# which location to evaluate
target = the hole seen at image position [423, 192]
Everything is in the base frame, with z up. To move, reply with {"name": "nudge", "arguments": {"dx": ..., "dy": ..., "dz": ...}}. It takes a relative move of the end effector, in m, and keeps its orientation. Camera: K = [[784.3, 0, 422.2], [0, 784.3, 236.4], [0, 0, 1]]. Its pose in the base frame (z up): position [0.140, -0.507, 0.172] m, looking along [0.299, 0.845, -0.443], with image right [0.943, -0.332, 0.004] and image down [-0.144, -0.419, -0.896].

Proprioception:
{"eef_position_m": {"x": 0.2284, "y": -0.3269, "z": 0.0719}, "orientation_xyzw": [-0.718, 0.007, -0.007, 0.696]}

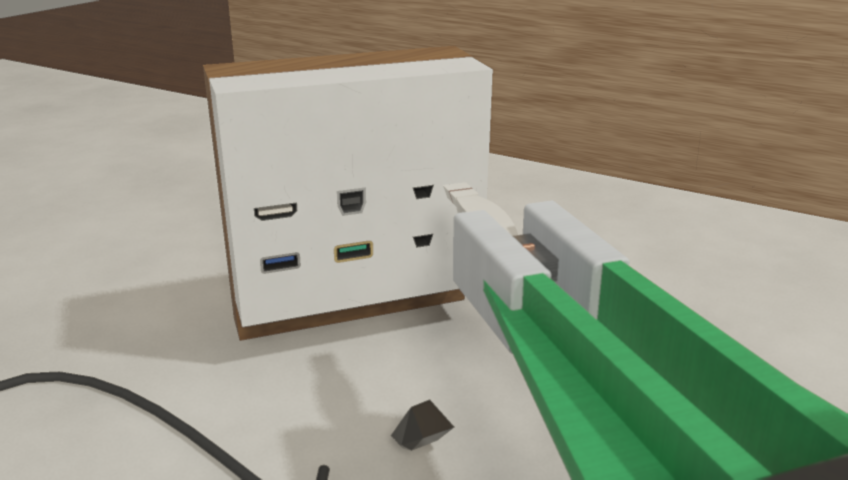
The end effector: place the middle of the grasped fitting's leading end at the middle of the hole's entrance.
{"name": "nudge", "arguments": {"dx": -0.0020, "dy": 0.0247, "dz": -0.0105}}
